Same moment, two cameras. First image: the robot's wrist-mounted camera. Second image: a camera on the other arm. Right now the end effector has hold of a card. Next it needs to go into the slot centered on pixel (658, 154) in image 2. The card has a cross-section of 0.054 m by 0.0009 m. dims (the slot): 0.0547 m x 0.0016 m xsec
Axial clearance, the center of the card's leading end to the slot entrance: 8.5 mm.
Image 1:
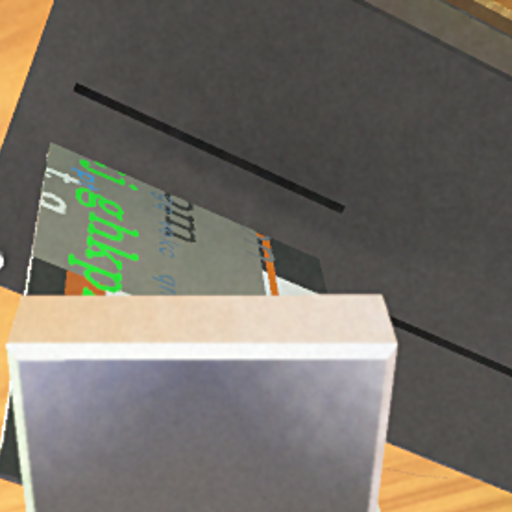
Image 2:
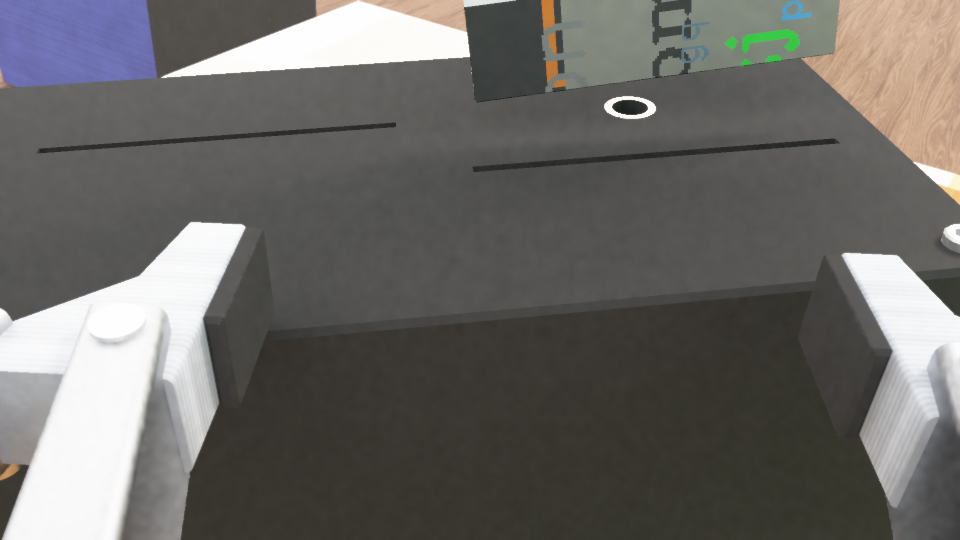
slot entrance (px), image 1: (213, 150)
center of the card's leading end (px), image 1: (189, 204)
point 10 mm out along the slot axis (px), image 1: (214, 168)
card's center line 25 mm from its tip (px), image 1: (194, 277)
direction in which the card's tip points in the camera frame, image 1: [-0.02, -0.66, 0.75]
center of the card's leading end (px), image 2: (654, 77)
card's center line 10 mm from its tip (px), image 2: (654, 10)
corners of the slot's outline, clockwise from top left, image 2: (477, 166), (830, 138), (835, 143), (478, 171)
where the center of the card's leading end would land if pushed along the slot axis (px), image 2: (649, 129)
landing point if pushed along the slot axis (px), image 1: (189, 187)
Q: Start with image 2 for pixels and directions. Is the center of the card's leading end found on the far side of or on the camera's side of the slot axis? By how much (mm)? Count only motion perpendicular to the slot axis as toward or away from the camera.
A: far side, 8.1 mm
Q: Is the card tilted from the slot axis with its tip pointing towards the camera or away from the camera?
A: towards
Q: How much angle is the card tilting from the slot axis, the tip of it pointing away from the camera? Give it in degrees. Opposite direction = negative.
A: -3.5
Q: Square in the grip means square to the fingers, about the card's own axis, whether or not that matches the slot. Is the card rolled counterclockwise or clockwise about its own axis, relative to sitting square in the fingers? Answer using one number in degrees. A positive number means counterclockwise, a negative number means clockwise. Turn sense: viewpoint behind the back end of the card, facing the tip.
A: -26.3
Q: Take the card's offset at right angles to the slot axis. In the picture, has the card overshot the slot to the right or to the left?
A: It has overshot to the left.
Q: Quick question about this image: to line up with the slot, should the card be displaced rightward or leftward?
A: It should be displaced rightward.
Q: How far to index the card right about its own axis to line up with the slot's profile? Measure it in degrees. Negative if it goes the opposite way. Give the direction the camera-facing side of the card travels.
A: +1.3
